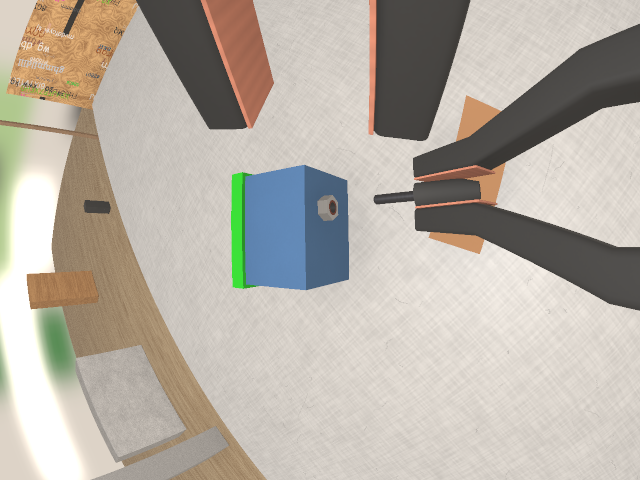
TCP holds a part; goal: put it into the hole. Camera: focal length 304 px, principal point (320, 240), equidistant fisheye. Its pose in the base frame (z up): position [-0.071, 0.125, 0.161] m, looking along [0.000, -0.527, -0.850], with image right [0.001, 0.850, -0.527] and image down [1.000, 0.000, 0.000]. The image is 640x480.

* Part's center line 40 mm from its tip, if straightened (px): (473, 193)
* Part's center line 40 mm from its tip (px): (472, 190)
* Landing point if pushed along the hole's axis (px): (334, 203)
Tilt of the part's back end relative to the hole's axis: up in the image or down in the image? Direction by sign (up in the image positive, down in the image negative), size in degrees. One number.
1
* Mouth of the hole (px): (332, 207)
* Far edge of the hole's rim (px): (335, 207)
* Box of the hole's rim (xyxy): [330, 202, 335, 213]
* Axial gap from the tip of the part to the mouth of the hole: 1.90 cm
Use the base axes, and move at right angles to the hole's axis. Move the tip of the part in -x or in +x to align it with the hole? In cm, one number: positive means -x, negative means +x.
-0.20
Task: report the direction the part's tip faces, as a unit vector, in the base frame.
[0.04, -1.00, -0.04]
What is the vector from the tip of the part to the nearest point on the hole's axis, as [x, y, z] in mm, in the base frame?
[2.0, 0.0, 1.6]
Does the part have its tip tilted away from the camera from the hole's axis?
Yes
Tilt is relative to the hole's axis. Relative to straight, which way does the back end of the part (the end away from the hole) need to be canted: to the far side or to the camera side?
Far side
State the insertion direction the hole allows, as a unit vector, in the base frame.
[0.02, -1.00, 0.00]
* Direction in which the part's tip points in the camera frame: [-0.83, 0.04, 0.56]
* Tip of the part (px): (374, 199)
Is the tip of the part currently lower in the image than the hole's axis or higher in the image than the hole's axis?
Higher
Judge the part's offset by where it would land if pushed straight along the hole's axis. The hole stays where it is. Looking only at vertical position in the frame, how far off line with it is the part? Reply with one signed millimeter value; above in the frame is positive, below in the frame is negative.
+1.8 mm
